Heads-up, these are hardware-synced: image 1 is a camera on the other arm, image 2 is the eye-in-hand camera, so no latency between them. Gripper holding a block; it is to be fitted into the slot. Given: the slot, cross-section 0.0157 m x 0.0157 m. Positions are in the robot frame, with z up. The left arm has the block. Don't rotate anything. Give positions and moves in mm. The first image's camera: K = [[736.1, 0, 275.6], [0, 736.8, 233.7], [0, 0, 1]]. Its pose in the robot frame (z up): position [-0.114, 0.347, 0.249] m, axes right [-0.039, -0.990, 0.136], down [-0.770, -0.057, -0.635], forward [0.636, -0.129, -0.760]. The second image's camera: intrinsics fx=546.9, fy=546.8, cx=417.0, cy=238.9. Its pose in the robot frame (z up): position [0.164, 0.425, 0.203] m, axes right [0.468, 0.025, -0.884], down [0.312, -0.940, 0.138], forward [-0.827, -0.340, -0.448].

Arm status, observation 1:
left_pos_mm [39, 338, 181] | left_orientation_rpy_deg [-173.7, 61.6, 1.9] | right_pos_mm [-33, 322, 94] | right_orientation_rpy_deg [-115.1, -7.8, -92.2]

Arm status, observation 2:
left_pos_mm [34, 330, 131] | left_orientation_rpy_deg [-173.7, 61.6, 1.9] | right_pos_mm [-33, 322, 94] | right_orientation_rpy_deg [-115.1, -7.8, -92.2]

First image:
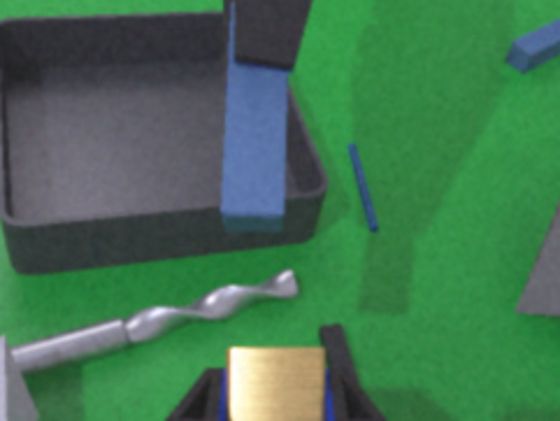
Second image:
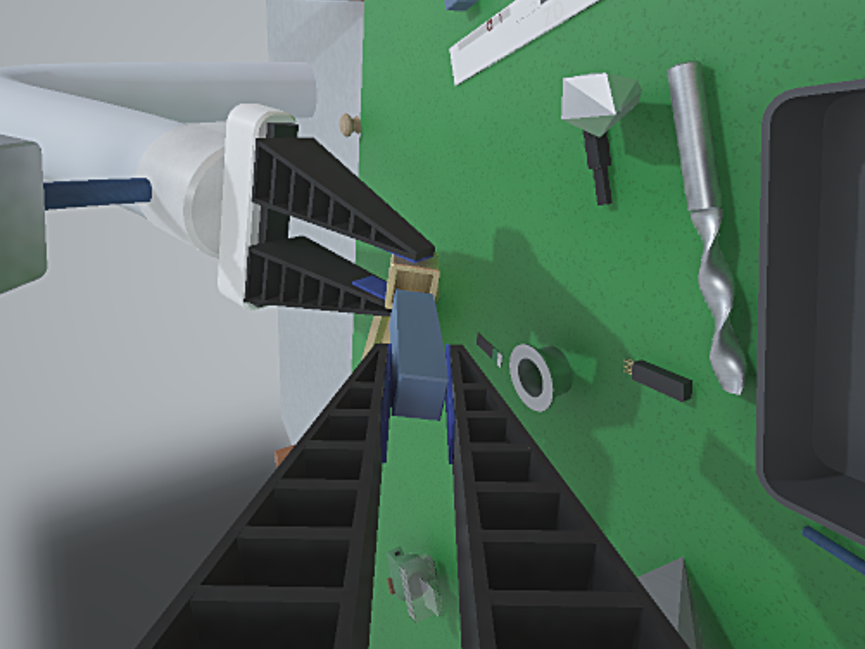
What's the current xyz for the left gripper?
[34, 330, 131]
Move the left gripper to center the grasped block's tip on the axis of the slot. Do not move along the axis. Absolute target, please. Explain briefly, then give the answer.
Now at [34, 330, 131]
Move by [0, -6, 0]
x: 34 + 0 = 34
y: 330 - 6 = 324
z: 131 + 0 = 131
Answer: [34, 324, 131]
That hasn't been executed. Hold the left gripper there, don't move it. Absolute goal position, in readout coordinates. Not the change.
[34, 330, 131]
